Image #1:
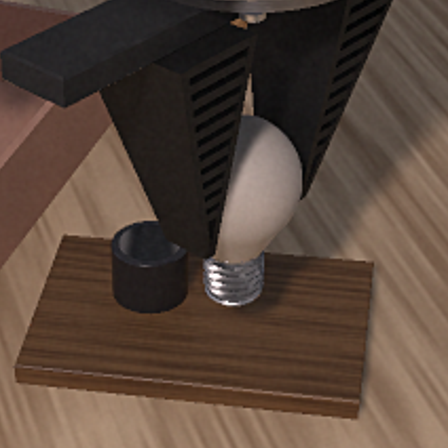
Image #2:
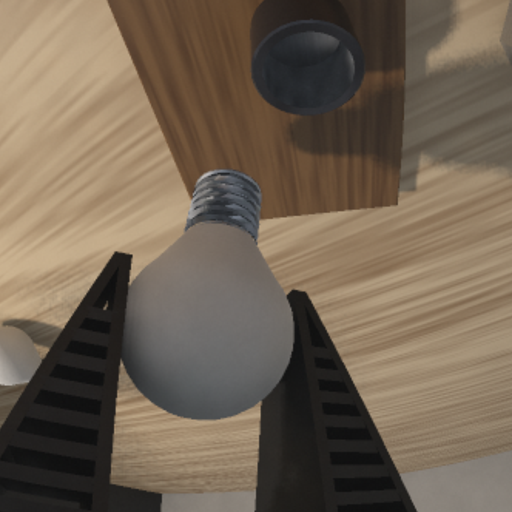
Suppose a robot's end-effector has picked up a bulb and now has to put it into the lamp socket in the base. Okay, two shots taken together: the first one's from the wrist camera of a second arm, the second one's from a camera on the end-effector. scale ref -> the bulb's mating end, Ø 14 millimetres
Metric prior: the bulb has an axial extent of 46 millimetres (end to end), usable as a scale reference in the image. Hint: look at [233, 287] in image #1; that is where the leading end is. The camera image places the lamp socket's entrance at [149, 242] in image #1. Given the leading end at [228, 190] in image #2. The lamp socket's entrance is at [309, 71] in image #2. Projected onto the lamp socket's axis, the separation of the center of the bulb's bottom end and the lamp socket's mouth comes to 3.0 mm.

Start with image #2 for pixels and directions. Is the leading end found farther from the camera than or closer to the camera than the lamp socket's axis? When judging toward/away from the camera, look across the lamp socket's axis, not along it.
Farther

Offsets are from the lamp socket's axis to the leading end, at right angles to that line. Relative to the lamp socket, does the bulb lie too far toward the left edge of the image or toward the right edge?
It lies too far toward the left edge.

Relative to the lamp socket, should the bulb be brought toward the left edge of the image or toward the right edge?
It should be brought toward the right edge.

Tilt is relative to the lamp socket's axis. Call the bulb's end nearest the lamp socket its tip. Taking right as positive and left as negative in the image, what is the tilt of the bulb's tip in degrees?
5°

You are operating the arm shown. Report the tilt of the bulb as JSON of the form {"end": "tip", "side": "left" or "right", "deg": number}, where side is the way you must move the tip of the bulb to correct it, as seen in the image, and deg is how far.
{"end": "tip", "side": "left", "deg": 5}

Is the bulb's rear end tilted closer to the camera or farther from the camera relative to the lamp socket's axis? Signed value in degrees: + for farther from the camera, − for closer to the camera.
0
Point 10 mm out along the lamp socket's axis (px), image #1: [149, 208]
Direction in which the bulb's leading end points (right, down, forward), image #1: [0.06, 0.65, 0.76]
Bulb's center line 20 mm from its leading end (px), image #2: [214, 274]
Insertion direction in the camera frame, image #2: [0.05, -0.81, 0.58]
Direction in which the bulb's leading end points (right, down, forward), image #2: [0.13, -0.81, 0.56]
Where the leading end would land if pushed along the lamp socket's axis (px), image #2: [228, 180]
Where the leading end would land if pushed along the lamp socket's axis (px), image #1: [233, 297]

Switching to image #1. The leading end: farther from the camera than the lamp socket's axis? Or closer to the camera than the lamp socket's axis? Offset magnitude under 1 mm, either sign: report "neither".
Closer

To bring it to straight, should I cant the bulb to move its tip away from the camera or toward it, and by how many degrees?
Tip toward the camera, 5°
